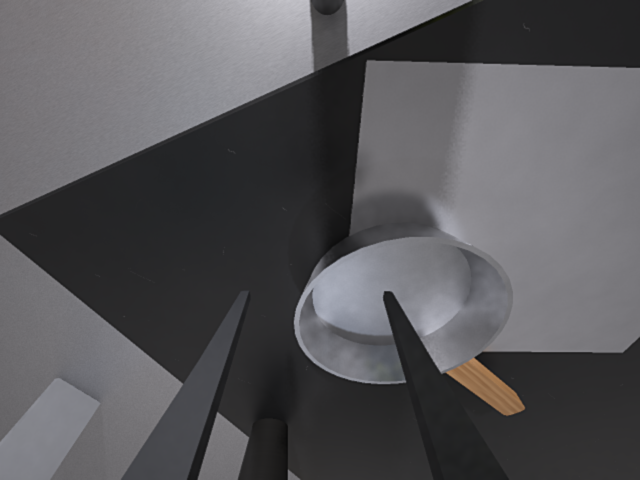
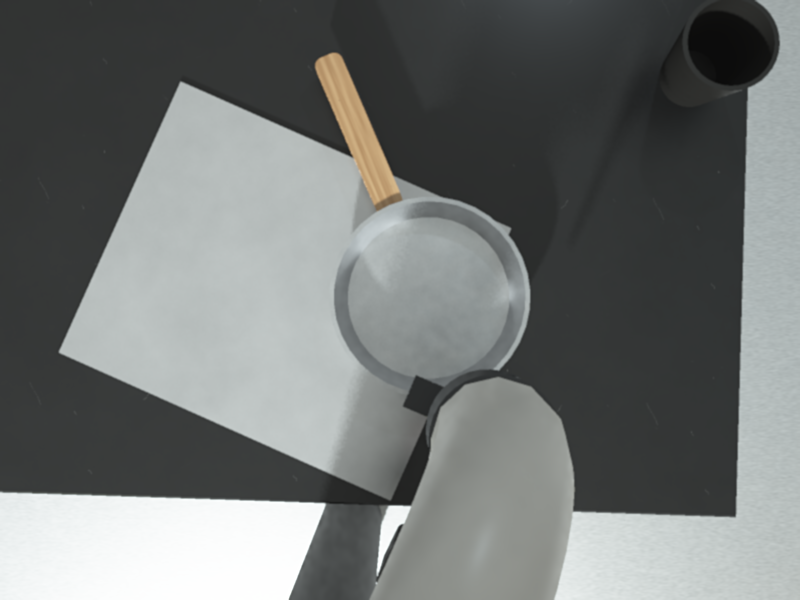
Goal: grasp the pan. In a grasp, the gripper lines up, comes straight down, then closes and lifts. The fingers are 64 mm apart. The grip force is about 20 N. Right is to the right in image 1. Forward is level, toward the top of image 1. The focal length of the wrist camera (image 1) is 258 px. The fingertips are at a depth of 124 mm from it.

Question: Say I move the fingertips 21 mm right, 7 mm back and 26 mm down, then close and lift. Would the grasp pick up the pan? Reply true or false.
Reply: false
